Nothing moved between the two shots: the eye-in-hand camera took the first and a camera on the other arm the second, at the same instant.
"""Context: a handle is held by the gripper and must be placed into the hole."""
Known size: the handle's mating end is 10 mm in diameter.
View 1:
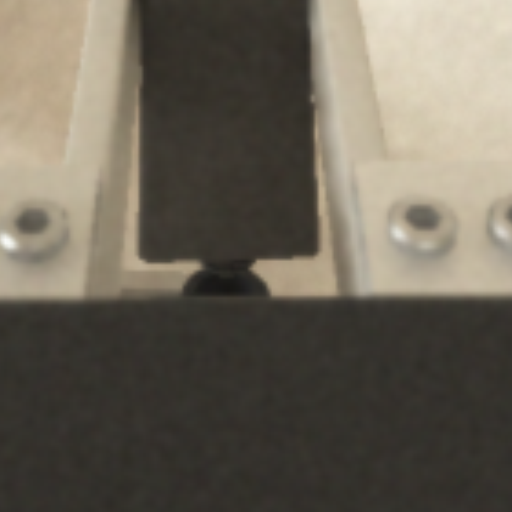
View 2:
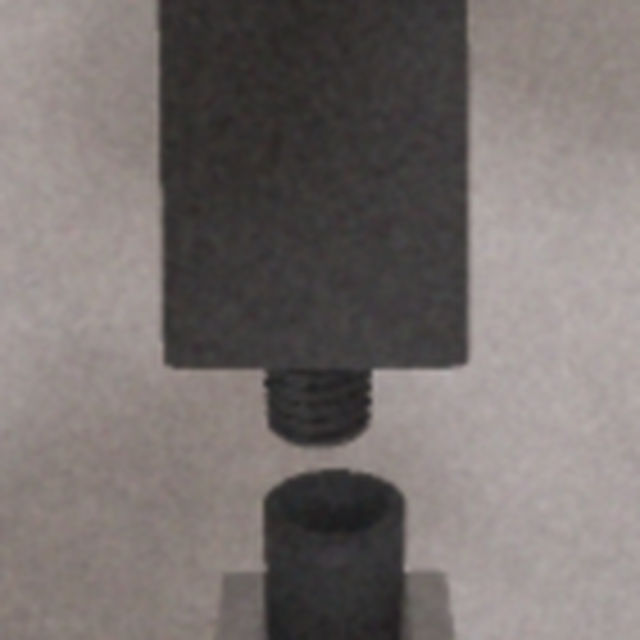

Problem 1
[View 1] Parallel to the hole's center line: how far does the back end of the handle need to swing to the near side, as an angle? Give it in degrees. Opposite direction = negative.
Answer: 0

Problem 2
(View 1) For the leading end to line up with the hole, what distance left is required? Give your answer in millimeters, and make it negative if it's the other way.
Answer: 0

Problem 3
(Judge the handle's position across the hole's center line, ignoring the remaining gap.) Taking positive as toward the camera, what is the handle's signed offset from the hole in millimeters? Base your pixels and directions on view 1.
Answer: -1 mm

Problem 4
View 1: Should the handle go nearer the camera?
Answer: Yes

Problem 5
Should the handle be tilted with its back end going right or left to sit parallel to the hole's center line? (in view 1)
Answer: Right

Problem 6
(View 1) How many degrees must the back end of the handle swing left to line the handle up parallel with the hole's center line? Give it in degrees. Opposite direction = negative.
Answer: -3
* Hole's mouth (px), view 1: (226, 299)
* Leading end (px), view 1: (226, 251)
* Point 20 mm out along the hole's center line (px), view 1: (232, 208)
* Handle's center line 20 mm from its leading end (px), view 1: (225, 154)
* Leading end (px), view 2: (318, 422)
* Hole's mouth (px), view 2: (334, 505)
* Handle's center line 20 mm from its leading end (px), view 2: (316, 215)
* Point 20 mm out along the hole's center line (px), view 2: (334, 312)
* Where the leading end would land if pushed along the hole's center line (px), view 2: (319, 506)
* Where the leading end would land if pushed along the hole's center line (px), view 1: (224, 291)
